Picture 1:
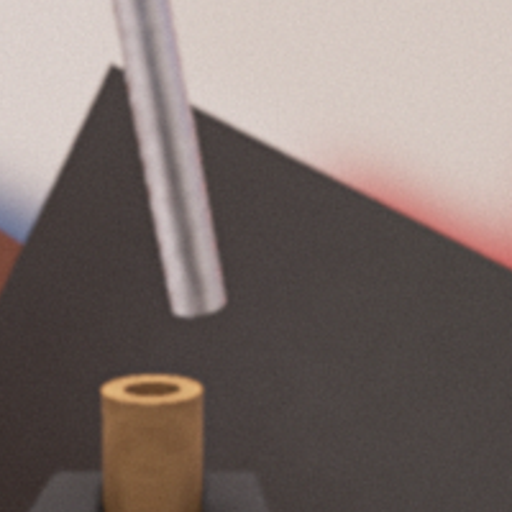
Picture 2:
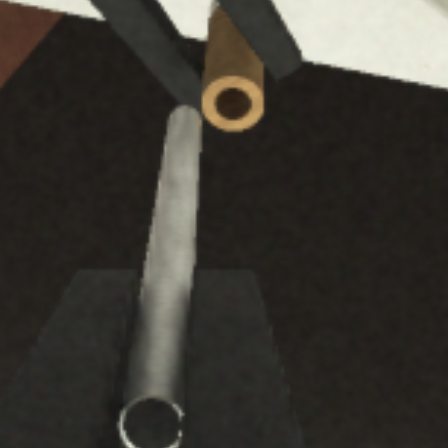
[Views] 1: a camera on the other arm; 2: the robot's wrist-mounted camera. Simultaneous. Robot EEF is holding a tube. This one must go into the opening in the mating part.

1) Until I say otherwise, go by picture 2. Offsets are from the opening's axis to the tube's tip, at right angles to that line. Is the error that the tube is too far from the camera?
No
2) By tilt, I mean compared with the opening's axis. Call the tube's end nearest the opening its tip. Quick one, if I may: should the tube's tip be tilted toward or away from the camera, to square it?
Toward
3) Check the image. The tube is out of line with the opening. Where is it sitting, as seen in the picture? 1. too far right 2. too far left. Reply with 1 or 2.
2
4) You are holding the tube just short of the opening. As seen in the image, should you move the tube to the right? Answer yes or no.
Yes
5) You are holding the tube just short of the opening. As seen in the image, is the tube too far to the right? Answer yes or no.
No
